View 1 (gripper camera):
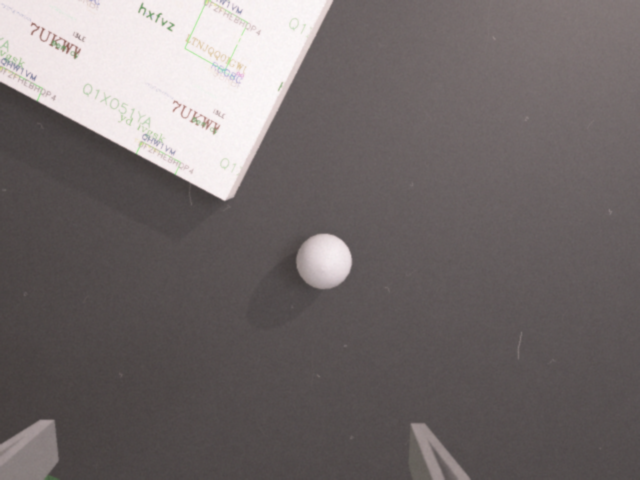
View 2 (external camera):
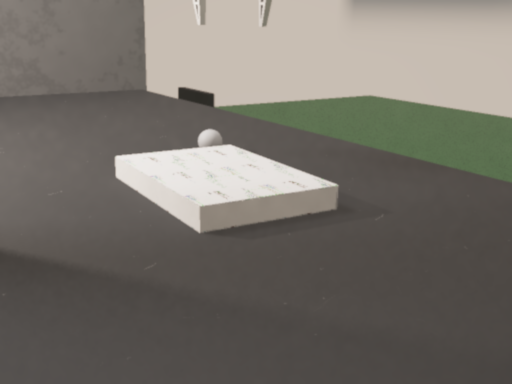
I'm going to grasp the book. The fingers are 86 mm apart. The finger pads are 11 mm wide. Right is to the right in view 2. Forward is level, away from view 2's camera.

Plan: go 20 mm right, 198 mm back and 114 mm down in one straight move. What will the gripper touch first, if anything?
Nothing
